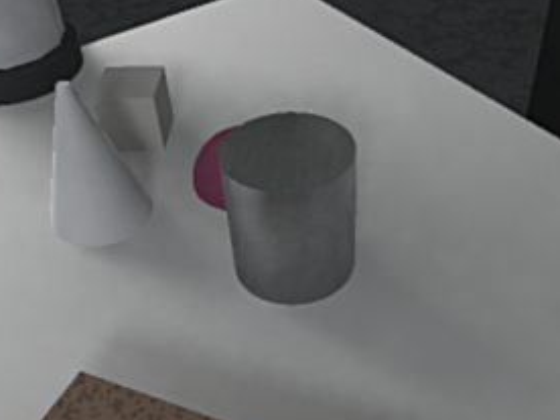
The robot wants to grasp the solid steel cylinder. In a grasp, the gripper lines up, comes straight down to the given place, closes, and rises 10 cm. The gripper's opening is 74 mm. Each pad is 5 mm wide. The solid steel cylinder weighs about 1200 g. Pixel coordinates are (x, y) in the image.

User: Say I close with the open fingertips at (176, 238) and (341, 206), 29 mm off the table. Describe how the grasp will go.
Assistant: A finger hits the solid steel cylinder on the way in.
